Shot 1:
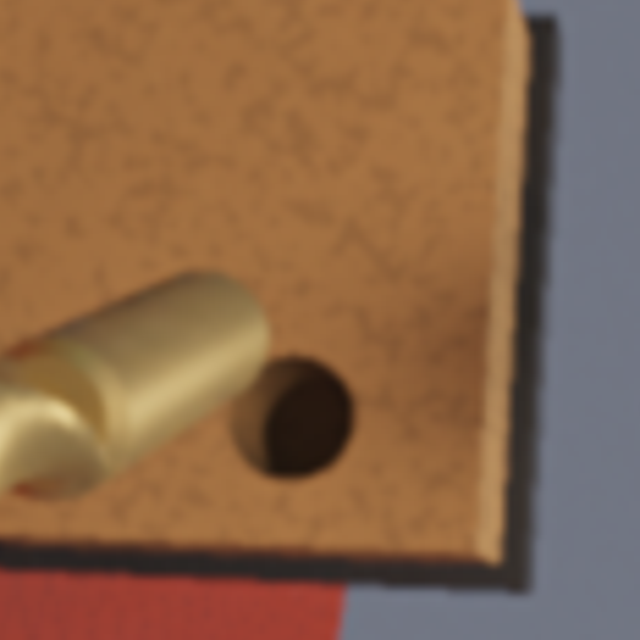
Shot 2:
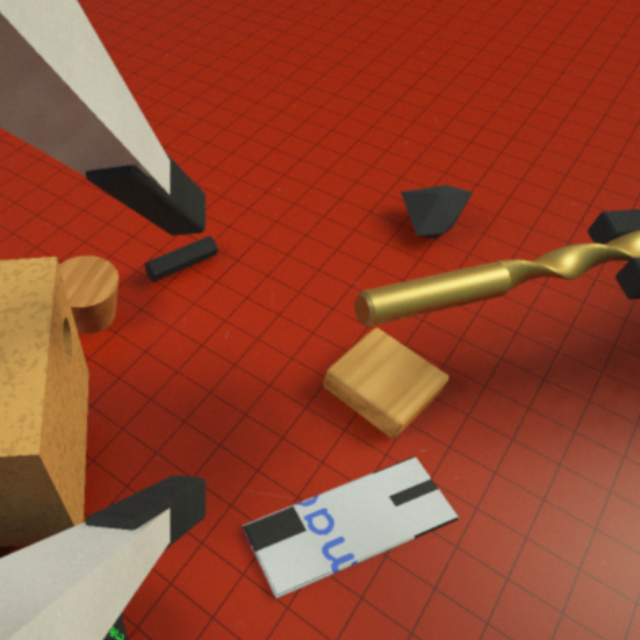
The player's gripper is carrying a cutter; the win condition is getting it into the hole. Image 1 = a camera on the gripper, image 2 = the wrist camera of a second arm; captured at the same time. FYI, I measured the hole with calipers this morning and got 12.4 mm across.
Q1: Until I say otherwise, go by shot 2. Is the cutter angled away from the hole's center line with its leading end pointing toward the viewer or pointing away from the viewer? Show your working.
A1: Leading end at (361, 309)
50 mm back along its center line: (526, 272)
If it were straight, that would be at (554, 297)
The difference has a component of 22.0 px away from the viewer
At about 2.44 px/mm, that's 22.0 / 2.44 = 9.0 mm
Its rear end leans asin(9.0 / 50) = 10° that way, so its leading end points toward the viewer
So: Toward
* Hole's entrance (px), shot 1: (291, 418)
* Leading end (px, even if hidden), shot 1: (203, 335)
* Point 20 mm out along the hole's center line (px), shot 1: (261, 400)
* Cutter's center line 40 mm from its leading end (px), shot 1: (49, 419)
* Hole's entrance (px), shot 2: (67, 340)
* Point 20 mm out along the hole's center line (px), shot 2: (143, 335)
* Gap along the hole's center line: 77.1 mm
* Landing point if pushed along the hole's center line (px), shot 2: (64, 328)
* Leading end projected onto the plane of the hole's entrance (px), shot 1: (336, 423)
